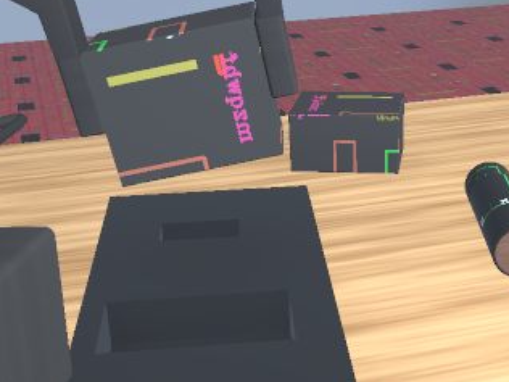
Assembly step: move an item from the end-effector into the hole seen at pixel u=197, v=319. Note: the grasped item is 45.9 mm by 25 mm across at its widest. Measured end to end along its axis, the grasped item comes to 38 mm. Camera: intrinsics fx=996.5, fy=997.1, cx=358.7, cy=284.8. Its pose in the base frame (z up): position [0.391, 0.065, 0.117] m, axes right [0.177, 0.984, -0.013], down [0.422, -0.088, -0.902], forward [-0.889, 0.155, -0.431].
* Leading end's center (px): (205, 156)
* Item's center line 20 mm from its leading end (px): (188, 90)
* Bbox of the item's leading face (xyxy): [122, 128, 284, 187]
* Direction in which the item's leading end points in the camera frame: [0.18, 0.88, 0.44]
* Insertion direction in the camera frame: [0.01, 0.90, 0.43]

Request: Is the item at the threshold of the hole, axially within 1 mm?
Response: No
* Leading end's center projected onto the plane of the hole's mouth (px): (213, 252)
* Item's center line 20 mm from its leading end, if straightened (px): (200, 88)

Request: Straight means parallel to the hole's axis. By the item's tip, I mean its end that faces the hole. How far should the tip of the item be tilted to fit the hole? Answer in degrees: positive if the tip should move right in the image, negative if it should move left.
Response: -10°

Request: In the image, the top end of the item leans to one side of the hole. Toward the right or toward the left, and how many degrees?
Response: Toward the left, 10°

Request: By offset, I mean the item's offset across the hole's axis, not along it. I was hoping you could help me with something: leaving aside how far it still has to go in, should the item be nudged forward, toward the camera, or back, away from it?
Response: forward

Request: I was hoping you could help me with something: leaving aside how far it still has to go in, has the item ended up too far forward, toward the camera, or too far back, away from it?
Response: back

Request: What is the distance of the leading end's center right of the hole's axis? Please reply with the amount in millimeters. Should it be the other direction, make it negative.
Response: 6

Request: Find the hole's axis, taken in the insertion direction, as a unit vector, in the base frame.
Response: [0.00, 0.00, -1.00]

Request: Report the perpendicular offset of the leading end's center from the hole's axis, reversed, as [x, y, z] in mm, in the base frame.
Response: [43.8, -6.4, 0.0]

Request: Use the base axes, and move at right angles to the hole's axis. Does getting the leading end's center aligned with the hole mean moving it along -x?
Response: No

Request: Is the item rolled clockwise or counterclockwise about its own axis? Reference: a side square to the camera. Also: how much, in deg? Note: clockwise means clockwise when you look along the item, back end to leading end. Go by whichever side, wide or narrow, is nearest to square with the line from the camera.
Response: 8 degrees clockwise

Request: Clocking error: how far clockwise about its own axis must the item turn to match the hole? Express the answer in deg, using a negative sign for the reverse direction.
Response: -3
